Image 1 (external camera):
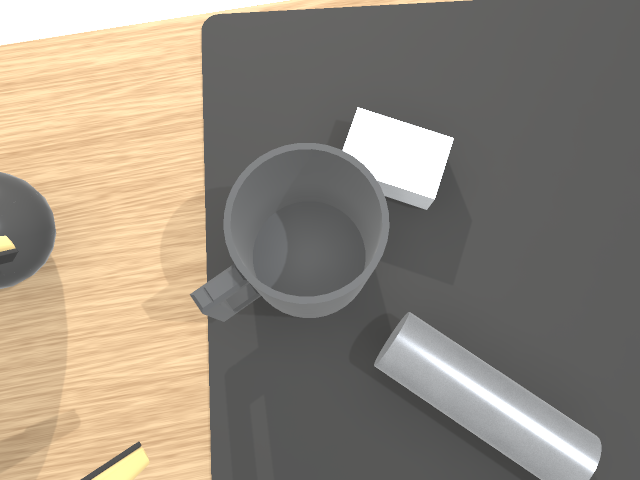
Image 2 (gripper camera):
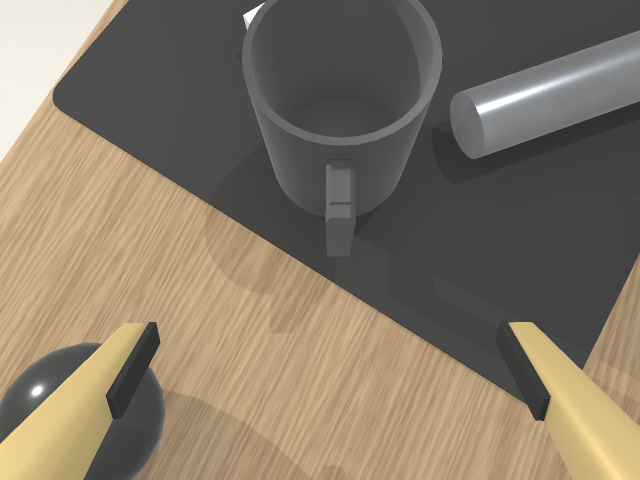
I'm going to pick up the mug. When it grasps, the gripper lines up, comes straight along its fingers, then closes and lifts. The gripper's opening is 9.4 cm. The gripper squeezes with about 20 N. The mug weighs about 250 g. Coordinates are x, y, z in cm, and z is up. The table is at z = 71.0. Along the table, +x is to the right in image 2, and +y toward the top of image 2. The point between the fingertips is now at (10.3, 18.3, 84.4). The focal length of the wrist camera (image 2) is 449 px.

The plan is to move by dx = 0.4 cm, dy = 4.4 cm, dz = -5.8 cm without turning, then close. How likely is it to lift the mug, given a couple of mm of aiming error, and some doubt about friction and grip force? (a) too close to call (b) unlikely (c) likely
a

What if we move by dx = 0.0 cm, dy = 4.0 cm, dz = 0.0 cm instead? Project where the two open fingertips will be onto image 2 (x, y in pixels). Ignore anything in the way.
(170, 196) and (484, 193)

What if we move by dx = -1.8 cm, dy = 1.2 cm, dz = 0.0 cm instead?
(99, 288) and (427, 287)

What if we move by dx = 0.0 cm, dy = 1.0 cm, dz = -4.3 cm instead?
(203, 309) and (453, 309)

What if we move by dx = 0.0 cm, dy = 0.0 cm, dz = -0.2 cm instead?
(161, 332) and (494, 332)

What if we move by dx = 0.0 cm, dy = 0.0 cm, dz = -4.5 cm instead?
(203, 336) and (453, 335)

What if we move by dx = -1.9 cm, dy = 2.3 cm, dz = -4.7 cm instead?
(161, 276) and (399, 275)

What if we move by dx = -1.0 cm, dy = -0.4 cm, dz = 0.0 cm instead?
(121, 347) and (462, 347)
